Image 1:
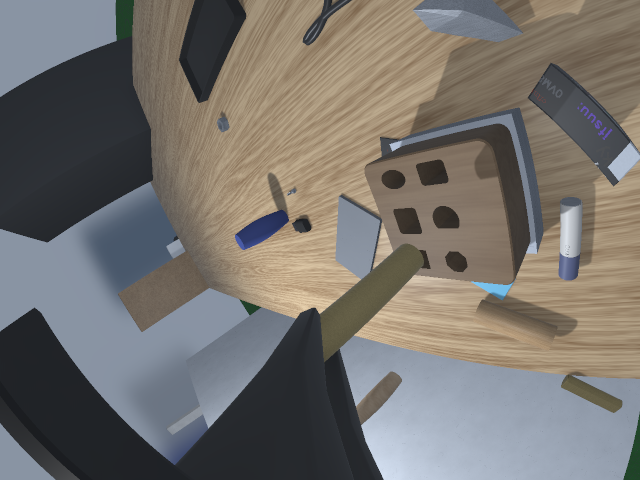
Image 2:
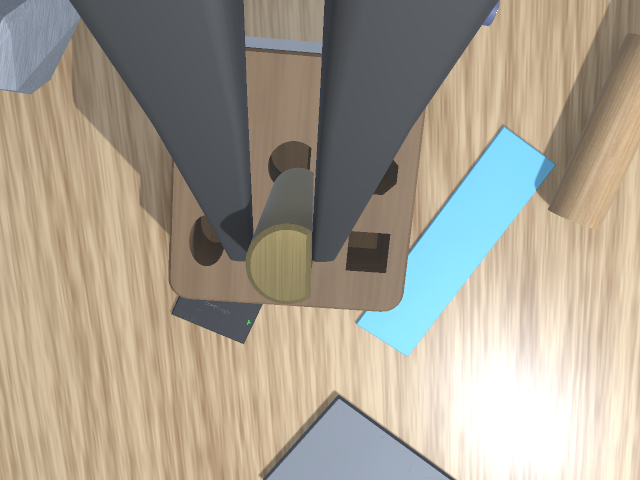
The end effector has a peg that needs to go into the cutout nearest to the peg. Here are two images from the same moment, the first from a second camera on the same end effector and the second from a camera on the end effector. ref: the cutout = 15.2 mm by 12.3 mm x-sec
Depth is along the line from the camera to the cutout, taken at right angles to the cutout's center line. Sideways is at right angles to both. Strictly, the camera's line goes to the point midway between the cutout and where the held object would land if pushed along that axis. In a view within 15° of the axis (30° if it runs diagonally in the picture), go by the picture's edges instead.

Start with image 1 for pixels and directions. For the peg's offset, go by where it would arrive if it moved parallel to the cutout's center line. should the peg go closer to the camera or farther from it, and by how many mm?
closer to the camera, 1.9 mm
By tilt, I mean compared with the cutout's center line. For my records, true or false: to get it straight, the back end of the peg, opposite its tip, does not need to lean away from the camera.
False
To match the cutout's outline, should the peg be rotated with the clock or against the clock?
with
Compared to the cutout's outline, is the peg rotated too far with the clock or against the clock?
against
